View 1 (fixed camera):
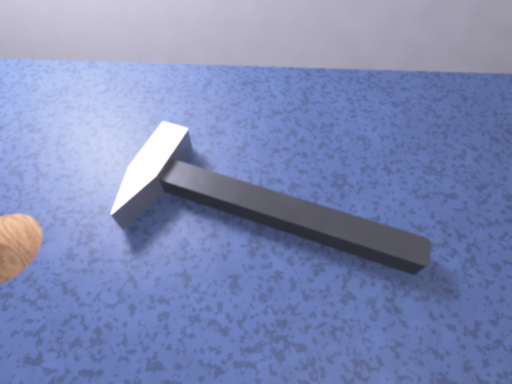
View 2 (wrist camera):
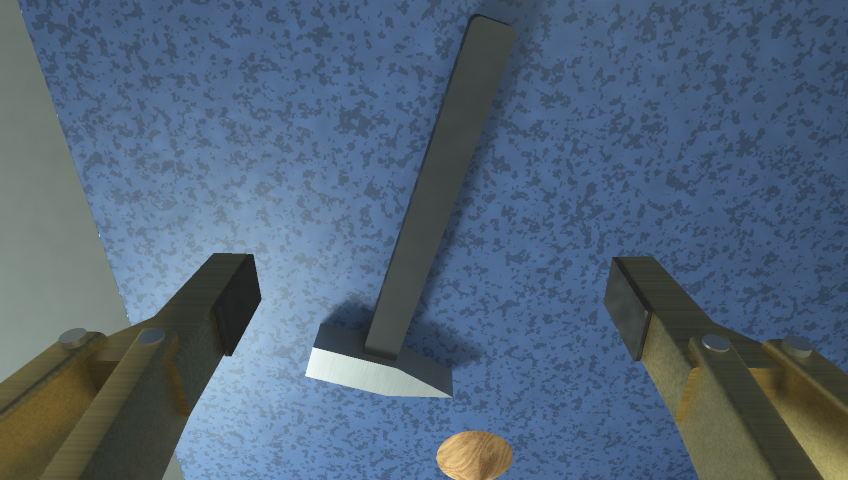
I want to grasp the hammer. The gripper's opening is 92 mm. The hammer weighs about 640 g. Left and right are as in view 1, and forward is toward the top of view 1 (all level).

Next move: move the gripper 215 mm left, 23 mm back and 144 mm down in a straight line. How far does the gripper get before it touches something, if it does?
All the way
